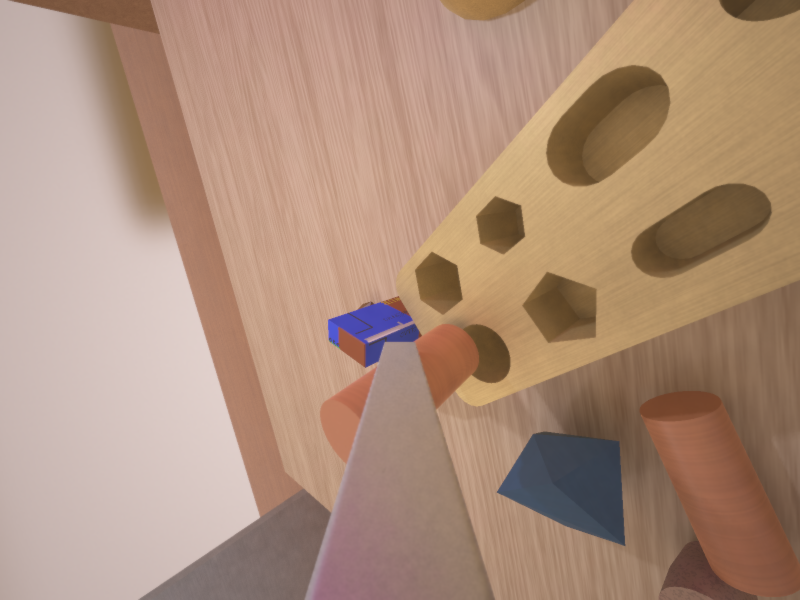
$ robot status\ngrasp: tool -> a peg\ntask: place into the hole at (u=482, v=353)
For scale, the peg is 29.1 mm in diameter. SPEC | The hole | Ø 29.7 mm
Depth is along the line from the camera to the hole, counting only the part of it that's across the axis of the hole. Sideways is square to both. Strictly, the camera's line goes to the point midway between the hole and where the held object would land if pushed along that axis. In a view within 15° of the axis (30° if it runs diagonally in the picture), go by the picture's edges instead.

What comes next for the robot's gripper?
Tilt the peg's tail end 6.7° toward the top of the picture and 3.6° away from the viewer, pivoting on its tip. Shift the peg 8.4 mm toward the bottom of the picture and 12.2 mm toward the viewer. Then slide it straight in.
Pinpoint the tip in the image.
(452, 350)
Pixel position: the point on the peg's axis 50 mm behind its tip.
(387, 404)
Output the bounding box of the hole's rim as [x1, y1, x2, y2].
[457, 324, 510, 383]
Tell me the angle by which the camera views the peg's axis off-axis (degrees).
41.9°
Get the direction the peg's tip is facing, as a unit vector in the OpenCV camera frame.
[0.63, -0.31, 0.71]
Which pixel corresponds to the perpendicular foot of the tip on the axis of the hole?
(477, 356)
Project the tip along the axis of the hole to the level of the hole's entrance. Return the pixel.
(457, 348)
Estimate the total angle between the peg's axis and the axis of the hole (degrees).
7.6°
